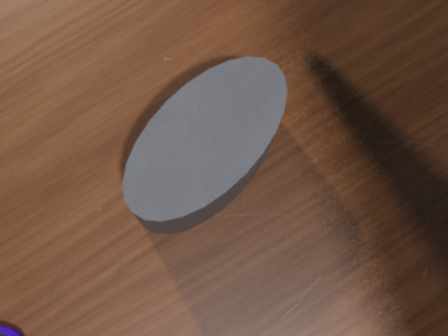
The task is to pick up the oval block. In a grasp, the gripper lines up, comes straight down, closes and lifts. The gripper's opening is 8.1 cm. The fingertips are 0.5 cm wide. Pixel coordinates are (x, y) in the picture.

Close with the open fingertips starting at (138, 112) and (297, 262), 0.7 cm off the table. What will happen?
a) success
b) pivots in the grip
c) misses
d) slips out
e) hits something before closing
a
